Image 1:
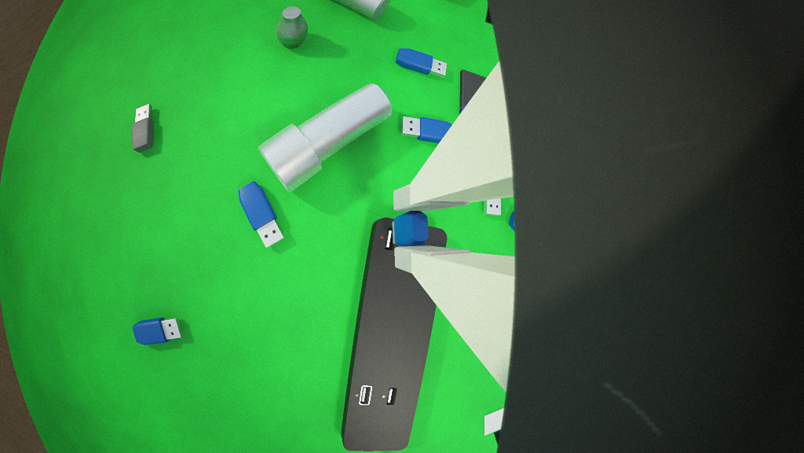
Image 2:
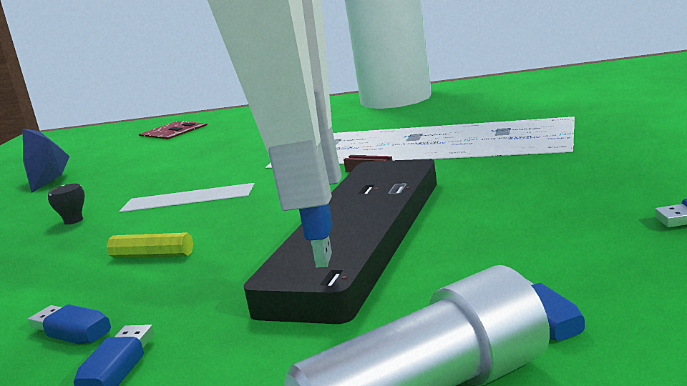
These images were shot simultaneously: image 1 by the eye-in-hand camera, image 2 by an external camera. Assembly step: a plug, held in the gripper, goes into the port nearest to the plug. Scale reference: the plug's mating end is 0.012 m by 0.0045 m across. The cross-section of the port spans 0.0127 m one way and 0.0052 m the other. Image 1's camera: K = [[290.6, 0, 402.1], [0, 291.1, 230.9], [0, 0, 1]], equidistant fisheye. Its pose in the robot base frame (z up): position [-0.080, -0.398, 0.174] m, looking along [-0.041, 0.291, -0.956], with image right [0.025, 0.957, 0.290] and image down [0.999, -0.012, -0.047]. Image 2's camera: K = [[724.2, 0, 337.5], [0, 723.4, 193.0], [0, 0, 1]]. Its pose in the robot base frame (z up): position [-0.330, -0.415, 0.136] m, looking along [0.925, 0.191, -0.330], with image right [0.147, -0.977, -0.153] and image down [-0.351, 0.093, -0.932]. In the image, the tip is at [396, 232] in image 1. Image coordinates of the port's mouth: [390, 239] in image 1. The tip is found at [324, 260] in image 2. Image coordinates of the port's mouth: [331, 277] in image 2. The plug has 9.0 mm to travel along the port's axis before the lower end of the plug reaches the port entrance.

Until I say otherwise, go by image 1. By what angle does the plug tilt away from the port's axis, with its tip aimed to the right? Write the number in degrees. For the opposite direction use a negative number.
0

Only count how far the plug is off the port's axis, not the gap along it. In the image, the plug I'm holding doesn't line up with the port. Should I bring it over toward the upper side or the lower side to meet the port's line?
lower

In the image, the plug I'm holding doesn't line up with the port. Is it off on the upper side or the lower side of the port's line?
upper

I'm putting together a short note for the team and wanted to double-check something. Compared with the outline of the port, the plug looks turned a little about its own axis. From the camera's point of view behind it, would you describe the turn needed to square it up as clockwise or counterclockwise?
Clockwise

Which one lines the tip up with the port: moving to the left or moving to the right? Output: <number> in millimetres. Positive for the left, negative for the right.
0.8

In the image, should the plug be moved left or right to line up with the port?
Left

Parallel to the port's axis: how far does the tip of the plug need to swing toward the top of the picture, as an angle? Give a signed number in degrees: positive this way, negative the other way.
1

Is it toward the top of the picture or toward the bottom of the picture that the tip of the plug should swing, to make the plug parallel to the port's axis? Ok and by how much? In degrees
Up, 1°
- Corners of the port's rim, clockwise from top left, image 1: [388, 227], [397, 228], [393, 250], [384, 249]
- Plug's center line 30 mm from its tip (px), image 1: [414, 228]
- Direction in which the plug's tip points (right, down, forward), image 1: [-0.29, 0.07, 0.96]
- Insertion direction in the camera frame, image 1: [-0.29, 0.05, 0.96]
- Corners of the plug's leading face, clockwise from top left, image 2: [320, 253], [332, 253], [327, 267], [315, 268]
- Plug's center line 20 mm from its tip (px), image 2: [315, 212]
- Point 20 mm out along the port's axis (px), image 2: [323, 230]
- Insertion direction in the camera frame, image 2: [0.15, 0.93, 0.33]
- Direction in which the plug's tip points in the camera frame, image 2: [0.15, 0.92, 0.35]
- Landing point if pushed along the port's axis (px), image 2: [327, 281]
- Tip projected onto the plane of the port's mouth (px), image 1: [392, 233]

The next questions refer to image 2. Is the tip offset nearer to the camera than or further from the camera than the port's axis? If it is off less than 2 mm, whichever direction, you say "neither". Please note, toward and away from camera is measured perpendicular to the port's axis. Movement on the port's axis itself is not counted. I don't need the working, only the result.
Nearer

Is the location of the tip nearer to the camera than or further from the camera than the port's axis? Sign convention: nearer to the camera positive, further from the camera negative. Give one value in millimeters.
2.9
